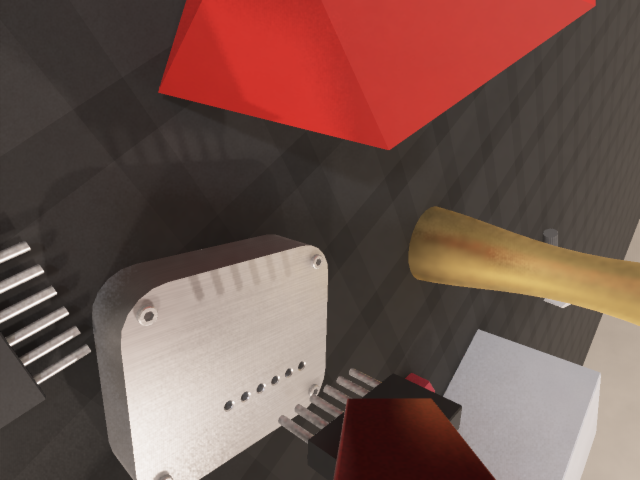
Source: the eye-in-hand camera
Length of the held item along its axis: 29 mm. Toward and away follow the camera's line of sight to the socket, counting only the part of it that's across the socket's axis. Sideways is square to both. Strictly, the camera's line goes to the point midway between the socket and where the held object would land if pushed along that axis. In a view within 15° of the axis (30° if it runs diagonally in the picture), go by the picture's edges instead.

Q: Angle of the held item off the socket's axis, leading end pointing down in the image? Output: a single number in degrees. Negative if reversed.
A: +1
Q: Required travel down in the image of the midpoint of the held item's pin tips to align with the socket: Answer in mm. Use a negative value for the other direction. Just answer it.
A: +5
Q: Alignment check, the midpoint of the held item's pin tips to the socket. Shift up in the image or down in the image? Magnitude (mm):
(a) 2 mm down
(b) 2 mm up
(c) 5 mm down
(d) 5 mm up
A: c
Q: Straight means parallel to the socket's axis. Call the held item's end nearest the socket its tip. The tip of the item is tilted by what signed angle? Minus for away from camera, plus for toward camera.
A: +2°
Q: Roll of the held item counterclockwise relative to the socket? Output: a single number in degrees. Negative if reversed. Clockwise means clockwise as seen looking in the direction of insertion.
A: 0
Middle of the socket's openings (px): (268, 384)
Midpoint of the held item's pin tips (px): (319, 393)
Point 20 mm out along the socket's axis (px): (321, 420)
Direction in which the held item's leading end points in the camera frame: [-0.75, -0.20, 0.63]
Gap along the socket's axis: 18 mm
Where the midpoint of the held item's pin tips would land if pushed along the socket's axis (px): (272, 364)
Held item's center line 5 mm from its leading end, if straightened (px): (334, 402)
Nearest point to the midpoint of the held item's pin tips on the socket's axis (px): (314, 415)
